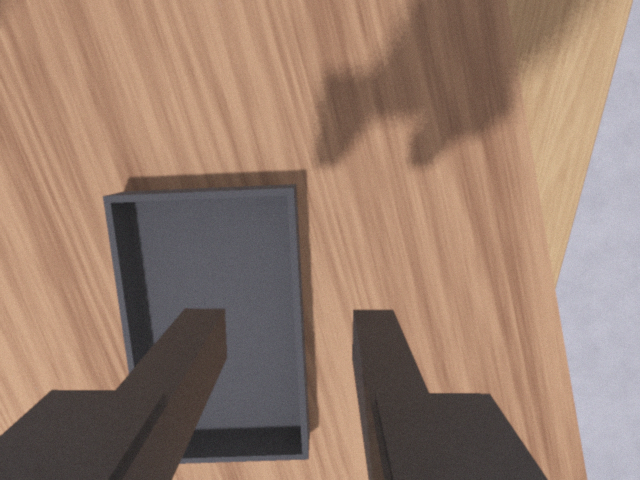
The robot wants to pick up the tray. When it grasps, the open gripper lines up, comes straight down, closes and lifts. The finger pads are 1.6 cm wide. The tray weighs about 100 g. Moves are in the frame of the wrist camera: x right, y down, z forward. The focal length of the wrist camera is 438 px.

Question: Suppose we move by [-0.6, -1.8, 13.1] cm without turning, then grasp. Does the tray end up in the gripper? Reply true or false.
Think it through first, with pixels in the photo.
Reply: Open fingertips: [263, 257] and [327, 257]
Their height above the table: 1.9 cm
Way in: clear.
The fingers overlap it by 0.8 cm from their tips.
Width at the pads: 0.4 cm
Once gripped, the pads press on it head-on.
Weight: about 100 g
Center of mass: [219, 324], 7.0 cm horizontally from the middle of where it's gripped
The pads can hold that.
Answer: true
